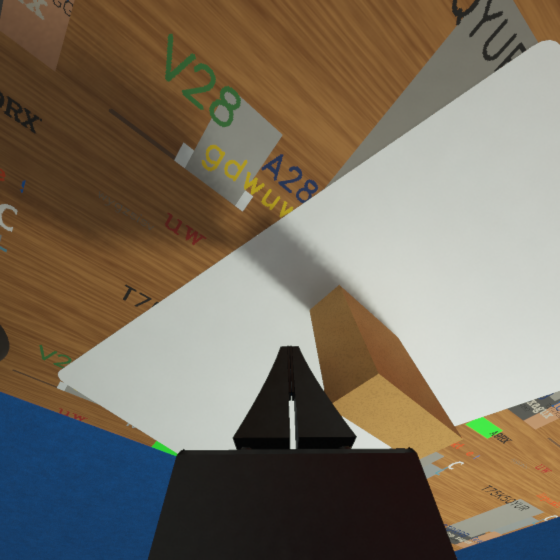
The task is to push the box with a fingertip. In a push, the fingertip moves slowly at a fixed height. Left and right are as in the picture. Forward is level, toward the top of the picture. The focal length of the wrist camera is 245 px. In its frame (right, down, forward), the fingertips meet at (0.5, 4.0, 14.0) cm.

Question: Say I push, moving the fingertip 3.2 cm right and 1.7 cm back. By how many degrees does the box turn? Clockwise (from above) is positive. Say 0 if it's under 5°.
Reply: 0

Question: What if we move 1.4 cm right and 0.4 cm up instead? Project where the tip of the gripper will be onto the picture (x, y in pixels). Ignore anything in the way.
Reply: (314, 355)

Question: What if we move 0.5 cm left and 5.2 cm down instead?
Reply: (280, 300)

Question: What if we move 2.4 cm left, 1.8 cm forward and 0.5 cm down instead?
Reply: (247, 318)

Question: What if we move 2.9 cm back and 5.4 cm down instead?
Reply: (286, 329)
